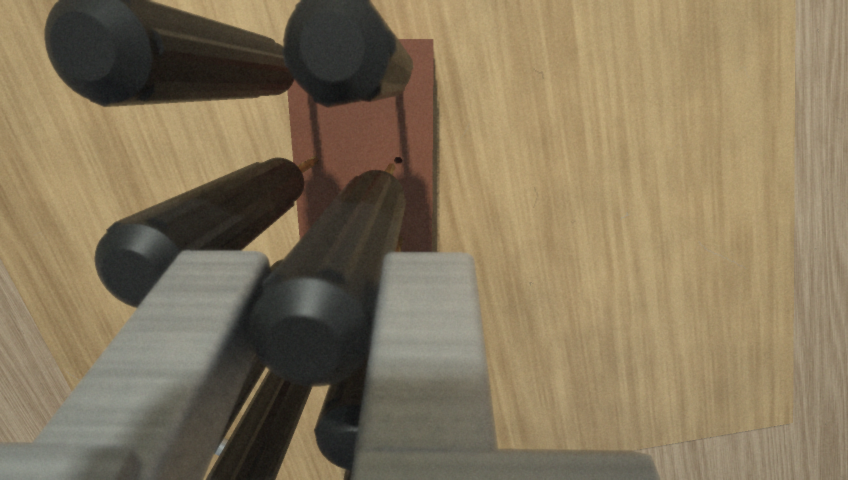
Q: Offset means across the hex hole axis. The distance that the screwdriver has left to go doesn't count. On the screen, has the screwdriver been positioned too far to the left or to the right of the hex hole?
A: It has been positioned too far to the left.
